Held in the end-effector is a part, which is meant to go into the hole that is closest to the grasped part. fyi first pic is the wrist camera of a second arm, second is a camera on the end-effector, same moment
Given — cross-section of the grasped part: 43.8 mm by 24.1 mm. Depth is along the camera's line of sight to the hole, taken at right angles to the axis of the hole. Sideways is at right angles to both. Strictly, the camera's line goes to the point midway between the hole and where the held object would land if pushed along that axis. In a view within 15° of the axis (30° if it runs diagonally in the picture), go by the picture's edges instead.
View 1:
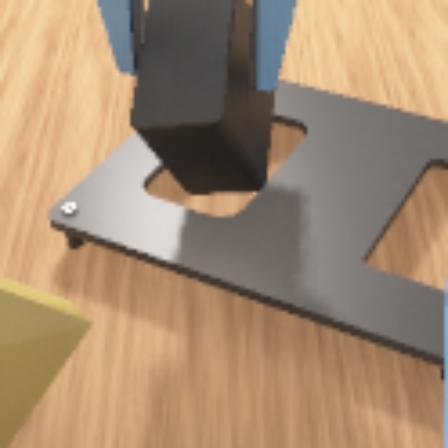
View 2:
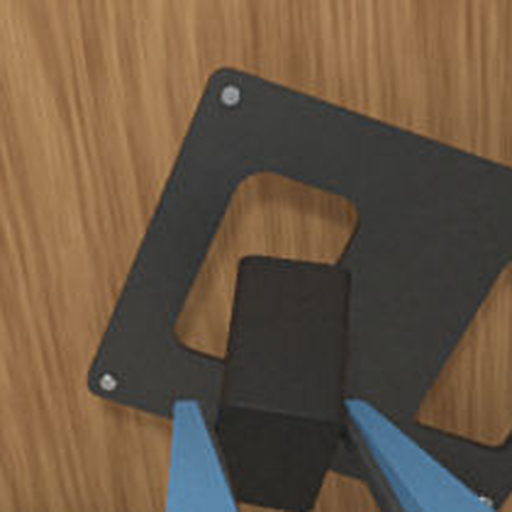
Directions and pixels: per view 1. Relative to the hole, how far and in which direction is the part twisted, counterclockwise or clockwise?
It's twisted 19° counterclockwise.

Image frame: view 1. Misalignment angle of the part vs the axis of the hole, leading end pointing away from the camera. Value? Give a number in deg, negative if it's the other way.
25

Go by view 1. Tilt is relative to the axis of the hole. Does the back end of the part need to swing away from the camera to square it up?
Yes

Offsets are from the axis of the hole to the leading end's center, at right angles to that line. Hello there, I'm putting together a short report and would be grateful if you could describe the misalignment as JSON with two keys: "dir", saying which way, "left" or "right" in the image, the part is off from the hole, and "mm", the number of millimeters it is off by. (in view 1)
{"dir": "right", "mm": 1.7}

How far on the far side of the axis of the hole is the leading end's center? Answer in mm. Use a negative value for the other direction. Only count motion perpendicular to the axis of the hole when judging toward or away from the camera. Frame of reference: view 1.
-4.0

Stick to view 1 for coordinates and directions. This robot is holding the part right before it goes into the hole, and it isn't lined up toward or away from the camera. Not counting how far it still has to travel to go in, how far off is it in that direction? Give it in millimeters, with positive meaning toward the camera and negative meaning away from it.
+4.0 mm

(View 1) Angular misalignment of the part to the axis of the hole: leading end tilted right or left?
right

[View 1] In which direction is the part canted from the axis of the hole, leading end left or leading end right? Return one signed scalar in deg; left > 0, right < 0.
-16
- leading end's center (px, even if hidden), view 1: (232, 123)
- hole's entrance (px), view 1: (228, 156)
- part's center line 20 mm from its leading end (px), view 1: (208, 87)
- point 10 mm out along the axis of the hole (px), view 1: (226, 127)
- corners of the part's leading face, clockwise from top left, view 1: (202, 61), (277, 55), (264, 190), (184, 194)
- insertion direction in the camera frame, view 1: [0.03, 0.82, 0.58]
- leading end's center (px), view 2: (283, 317)
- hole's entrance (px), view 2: (264, 279)
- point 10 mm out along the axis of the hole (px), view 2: (271, 296)
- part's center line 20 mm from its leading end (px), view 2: (275, 388)
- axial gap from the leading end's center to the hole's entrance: 14.1 mm
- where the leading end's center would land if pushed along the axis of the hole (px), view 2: (273, 292)
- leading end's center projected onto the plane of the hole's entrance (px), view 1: (234, 163)

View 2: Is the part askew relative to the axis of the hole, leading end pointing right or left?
right

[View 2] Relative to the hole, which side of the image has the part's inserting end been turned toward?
Right
